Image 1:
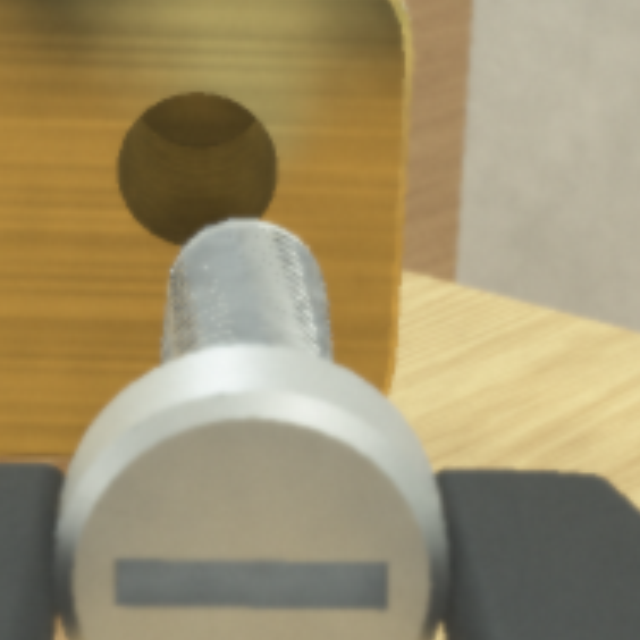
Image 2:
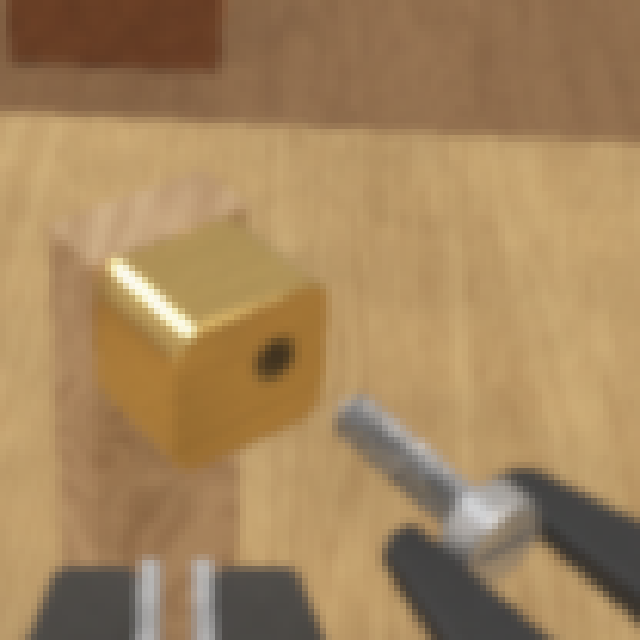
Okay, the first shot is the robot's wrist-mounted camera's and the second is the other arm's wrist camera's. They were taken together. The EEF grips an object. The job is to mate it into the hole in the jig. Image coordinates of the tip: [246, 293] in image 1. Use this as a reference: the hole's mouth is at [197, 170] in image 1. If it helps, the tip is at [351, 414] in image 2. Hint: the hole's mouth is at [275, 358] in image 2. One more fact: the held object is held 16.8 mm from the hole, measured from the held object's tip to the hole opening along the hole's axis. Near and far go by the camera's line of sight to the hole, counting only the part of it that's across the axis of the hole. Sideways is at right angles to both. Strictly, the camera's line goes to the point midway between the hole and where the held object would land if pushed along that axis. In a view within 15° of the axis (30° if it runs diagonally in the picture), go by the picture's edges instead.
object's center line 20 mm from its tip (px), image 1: [248, 439]
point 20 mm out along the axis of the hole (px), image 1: [196, 284]
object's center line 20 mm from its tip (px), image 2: [434, 486]
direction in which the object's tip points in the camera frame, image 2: [-0.56, -0.45, 0.70]
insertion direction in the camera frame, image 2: [-0.56, -0.44, 0.70]
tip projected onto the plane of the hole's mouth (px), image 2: [287, 360]
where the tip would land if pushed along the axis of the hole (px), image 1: [242, 196]
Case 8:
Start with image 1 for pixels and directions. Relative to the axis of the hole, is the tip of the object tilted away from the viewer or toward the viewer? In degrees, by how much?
0.2° toward
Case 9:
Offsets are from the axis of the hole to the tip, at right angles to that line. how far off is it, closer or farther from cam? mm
farther, 1.5 mm
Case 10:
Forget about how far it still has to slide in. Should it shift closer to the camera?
Yes
